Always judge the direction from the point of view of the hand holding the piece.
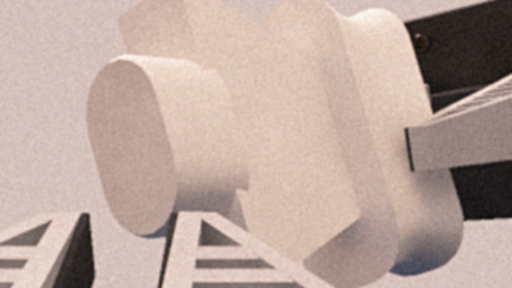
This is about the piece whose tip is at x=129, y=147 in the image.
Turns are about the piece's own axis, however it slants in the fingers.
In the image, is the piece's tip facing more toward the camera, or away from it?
Toward
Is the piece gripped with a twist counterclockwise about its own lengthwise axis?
No
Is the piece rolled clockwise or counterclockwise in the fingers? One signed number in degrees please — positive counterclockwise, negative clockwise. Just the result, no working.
-14
